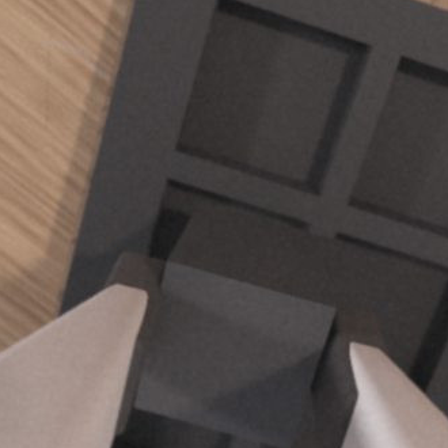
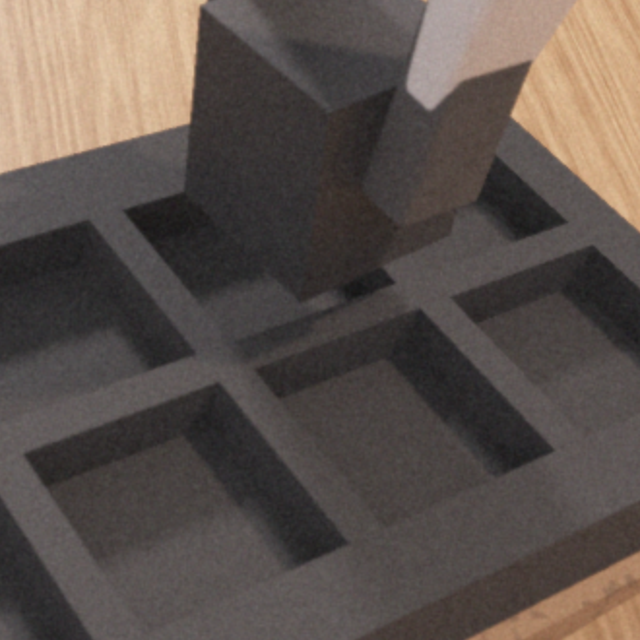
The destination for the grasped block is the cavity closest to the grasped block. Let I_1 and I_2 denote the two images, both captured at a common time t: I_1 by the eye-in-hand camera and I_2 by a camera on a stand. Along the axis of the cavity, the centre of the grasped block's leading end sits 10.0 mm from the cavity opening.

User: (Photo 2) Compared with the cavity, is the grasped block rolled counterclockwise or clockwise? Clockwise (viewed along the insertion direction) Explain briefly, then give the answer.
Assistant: Across its leading end, its midline runs from (240, 246) to (388, 183)
Matched to the cavity, that would run from (237, 243) to (391, 185)
So it's rolled about 3° counterclockwise
Answer: counterclockwise

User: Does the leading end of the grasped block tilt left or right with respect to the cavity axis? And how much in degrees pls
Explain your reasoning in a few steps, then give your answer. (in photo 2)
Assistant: Leading end at (316, 214)
20 mm back along its center line: (336, 83)
If it were straight, that would be at (351, 85)
The difference has a component of 15.3 px left
At about 8.56 px/mm, that's 15.3 / 8.56 = 1.8 mm
Its tail end leans asin(1.8 / 20) = 5° that way, so its leading end points right
Answer: right, 5°

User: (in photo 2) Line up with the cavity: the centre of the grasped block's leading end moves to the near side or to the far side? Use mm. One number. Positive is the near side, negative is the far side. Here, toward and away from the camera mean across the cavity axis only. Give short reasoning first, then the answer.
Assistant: Photo 2: leading end at (316, 214), cavity at (258, 246)
Photo 1: leading end at (253, 285), cavity at (218, 268)
Let g be the gap along the axis, d the offset away from photo 2's camera, and s the offset to the right in photo 2
s ≈ 6.1 mm
In photo 2 it looks 5.7 mm out along the axis: 0.76 g + 0.65 d - 0.01 s = 5.7
In photo 1 it looks 1.4 mm out along the axis: 0.32 g - 0.71 d - 0.63 s = 1.4
Solving: g = 10.0 mm, d = -2.9 mm
Answer: -2.9
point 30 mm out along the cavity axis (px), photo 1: (203, 331)
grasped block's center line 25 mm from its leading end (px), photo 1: (233, 350)
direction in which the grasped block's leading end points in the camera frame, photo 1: [0.11, -0.43, 0.90]
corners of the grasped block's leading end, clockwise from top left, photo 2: (183, 192), (330, 134), (450, 235), (300, 304)
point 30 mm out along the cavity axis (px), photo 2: (304, 59)
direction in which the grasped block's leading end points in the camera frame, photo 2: [-0.08, 0.77, 0.64]
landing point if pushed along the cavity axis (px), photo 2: (300, 272)
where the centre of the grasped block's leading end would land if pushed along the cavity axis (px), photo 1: (255, 267)

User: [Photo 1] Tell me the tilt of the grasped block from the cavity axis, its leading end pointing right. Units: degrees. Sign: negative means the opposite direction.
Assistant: 4

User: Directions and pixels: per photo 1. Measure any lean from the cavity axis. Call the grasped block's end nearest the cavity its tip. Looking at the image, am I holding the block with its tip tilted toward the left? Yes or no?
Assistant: No
